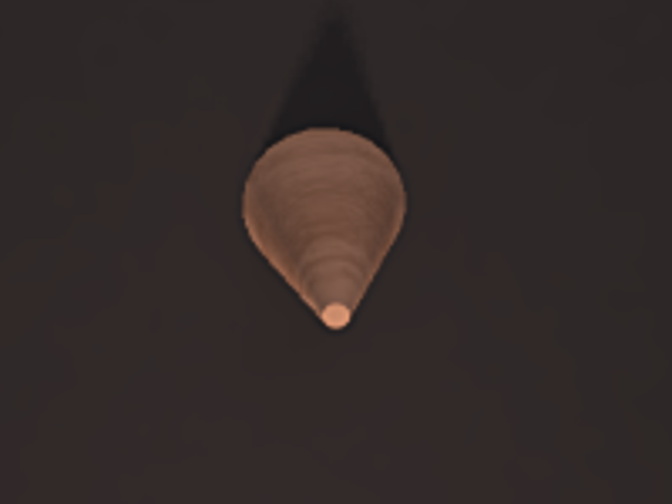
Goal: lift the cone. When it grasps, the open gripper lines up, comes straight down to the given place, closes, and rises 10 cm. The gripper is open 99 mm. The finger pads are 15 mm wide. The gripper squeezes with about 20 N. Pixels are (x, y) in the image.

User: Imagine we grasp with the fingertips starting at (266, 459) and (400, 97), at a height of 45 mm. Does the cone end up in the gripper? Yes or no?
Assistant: Yes
